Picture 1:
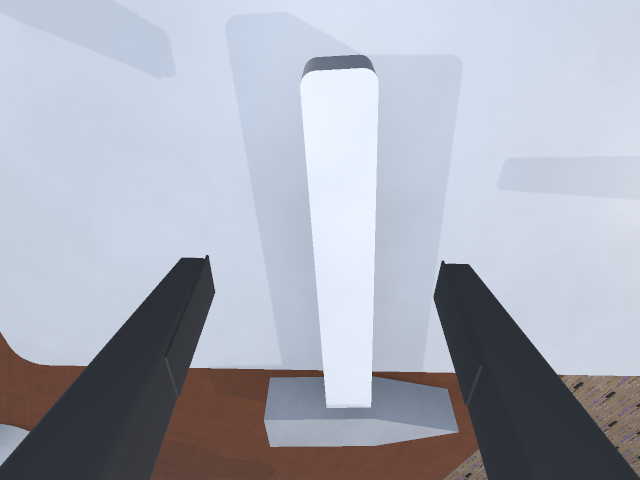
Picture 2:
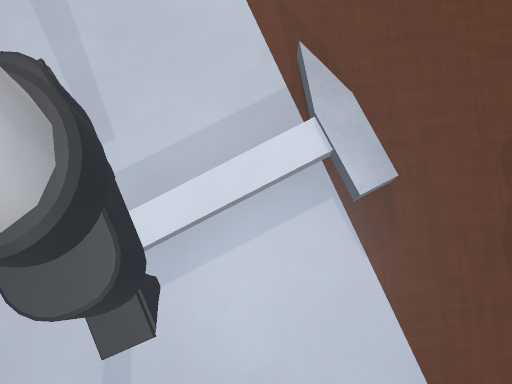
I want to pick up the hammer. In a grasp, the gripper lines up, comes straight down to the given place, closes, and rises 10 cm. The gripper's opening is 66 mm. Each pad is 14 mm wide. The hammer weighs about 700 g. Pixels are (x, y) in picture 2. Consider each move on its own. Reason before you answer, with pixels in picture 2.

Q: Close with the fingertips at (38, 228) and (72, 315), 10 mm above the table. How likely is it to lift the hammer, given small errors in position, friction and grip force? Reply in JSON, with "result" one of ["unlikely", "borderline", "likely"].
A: Way in: clear.
Between the pads: nothing. They close 10 mm to the side of it.
Answer: {"result": "unlikely"}

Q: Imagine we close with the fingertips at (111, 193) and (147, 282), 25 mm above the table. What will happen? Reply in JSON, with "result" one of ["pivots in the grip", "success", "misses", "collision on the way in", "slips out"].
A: Way in: clear.
Between the pads: nothing. They close 2 mm short of it.
Answer: {"result": "misses"}
